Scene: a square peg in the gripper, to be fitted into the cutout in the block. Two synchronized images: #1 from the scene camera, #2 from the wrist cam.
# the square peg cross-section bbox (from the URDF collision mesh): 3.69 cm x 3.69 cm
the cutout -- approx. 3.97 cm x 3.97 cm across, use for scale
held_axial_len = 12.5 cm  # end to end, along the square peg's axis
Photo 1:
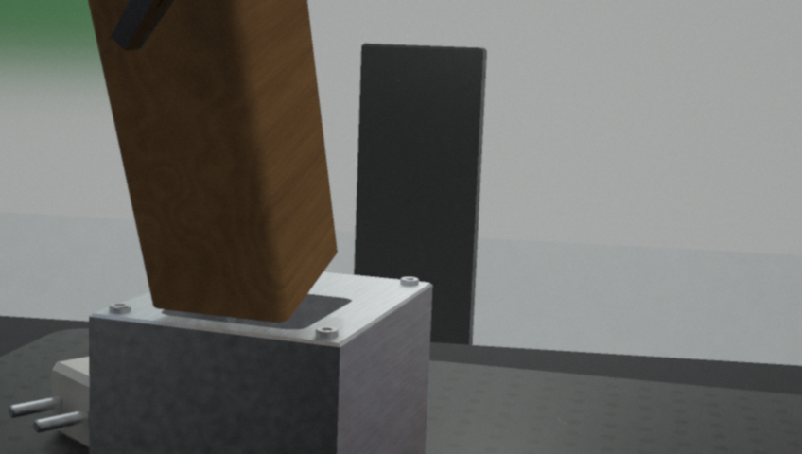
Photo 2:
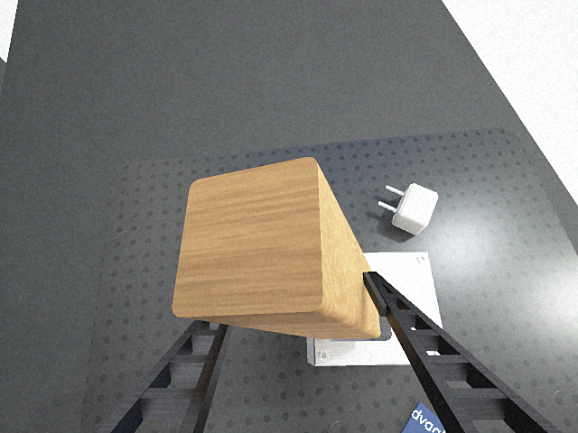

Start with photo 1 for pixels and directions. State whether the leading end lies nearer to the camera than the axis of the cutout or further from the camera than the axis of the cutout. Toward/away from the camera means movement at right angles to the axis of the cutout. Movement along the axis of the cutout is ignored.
Nearer
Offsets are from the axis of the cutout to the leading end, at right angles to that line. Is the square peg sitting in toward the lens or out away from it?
in
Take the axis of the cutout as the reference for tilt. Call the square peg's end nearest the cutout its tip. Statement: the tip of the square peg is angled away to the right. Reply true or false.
true
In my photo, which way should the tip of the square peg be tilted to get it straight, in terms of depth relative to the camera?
Toward the camera
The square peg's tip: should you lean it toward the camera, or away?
toward
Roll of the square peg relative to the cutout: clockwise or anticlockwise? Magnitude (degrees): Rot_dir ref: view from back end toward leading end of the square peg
0.7° clockwise
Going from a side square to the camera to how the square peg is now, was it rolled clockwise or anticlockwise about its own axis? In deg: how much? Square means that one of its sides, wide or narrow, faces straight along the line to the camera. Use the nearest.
29.4° clockwise
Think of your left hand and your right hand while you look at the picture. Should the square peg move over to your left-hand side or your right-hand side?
It should move over to the right-hand side.
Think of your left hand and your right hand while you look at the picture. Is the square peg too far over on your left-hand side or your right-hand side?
It's too far over on the left-hand side.
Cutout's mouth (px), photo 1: (260, 306)
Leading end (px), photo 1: (247, 277)
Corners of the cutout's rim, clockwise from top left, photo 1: (154, 313), (225, 284), (356, 298), (300, 331)
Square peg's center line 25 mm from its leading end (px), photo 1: (233, 189)
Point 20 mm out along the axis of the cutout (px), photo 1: (261, 231)
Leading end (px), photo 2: (344, 304)
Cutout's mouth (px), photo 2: (355, 306)
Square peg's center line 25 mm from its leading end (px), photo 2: (335, 298)
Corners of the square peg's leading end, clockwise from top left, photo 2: (313, 275), (373, 271), (381, 338), (315, 339)
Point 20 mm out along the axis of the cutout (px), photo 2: (362, 301)
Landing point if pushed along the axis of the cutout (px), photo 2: (342, 306)
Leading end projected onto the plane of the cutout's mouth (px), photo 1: (247, 312)
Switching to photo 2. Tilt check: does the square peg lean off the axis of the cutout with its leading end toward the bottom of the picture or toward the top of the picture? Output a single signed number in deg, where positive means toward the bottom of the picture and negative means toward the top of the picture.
0.3
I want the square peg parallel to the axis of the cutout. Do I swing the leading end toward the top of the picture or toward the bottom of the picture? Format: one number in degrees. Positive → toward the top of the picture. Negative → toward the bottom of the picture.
0.3
